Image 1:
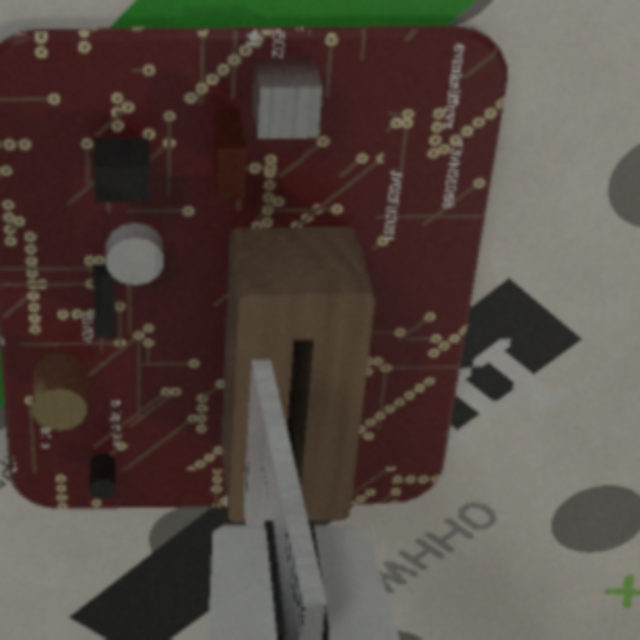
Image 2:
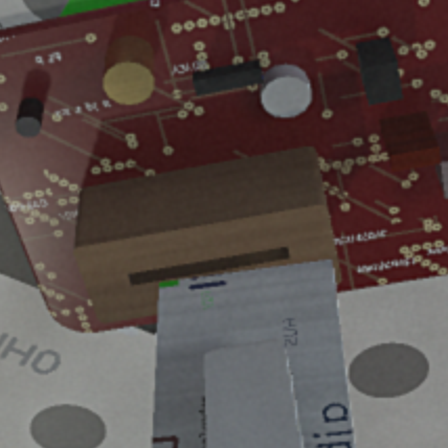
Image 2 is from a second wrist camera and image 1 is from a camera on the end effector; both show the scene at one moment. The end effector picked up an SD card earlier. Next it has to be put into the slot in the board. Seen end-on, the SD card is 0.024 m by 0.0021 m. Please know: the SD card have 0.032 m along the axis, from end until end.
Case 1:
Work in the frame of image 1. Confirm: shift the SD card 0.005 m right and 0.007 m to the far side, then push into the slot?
Not yet. Tilt the SD card's rear end 3° left and 3° to the near side, pivoting on its leading end. Then make that move, and push it straight in.
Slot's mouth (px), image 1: x=297, y=415
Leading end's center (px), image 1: x=255, y=434
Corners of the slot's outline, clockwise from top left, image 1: x=293, y=339, x=314, y=339, x=301, y=484, x=282, y=485
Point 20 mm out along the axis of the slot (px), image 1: x=318, y=539
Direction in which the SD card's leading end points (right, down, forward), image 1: [-0.09, -0.56, 0.82]
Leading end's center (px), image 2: x=245, y=275
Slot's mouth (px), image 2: x=208, y=266
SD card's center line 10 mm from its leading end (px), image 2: x=247, y=333
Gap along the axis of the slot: 0.010 m
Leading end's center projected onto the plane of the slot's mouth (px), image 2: x=241, y=227
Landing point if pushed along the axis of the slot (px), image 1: x=248, y=377

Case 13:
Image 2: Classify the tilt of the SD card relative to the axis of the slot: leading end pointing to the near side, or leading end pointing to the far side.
Near side

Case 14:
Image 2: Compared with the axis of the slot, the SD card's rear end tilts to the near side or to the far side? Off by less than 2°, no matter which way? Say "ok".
Far side
